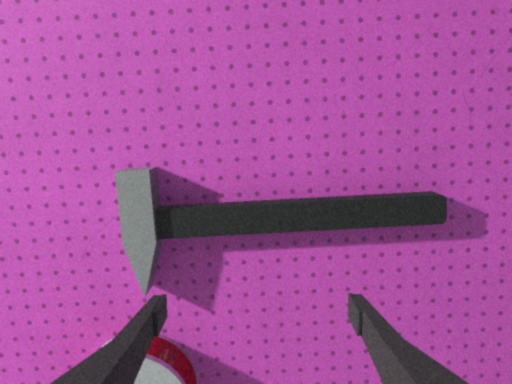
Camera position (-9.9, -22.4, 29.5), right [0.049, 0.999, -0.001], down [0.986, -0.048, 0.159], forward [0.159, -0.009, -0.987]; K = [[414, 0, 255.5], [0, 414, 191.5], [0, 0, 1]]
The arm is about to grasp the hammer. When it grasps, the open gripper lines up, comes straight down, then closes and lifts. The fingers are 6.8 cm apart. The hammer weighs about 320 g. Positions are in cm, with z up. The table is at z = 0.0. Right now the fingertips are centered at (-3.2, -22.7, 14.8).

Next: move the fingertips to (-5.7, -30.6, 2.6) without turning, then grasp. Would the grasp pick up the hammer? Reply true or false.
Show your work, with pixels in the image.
Open fingertips: (85, 197) and (187, 196)
Their height above the table: 2.6 cm
Way in: clear.
Between the pads: nothing. They close 0.3 cm short of it.
Answer: false
